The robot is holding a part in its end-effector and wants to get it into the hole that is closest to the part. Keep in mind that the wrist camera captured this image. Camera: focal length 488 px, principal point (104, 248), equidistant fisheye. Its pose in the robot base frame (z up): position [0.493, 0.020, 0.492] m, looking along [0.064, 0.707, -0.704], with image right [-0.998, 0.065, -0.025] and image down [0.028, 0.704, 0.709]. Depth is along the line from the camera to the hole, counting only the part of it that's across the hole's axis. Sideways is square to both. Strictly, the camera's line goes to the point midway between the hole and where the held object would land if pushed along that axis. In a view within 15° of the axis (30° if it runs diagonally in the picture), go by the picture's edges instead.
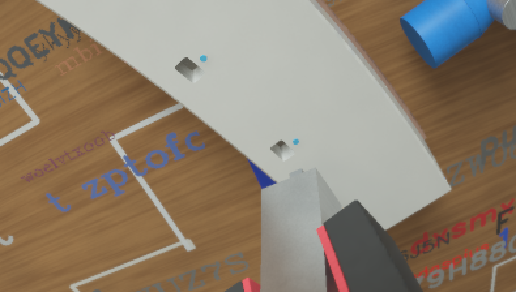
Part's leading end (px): (300, 177)
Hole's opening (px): (282, 150)
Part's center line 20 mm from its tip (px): (304, 233)
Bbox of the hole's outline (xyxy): [269, 139, 296, 161]
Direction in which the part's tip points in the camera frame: [0.20, -0.81, 0.56]
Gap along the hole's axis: 17.4 mm
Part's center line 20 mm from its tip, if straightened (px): (314, 229)
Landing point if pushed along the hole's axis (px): (289, 140)
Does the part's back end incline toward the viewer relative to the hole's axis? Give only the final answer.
No
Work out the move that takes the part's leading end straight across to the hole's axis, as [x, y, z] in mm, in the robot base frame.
[1.5, 4.1, -0.4]
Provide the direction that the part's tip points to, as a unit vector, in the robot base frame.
[-0.18, -0.16, -0.97]
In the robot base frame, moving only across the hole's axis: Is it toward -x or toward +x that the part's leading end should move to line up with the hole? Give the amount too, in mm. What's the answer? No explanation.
1.5 mm +x
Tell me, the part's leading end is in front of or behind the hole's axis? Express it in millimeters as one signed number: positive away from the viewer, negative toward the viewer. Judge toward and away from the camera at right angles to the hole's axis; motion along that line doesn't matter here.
-3.2
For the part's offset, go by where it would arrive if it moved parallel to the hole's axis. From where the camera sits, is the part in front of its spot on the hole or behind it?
in front
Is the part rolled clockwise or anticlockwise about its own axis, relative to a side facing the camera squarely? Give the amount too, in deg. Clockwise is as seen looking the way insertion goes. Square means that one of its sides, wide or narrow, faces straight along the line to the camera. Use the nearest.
24.2° anticlockwise
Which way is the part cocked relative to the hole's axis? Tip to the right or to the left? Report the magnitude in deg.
8.0° right
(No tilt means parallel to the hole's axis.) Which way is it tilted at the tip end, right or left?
right
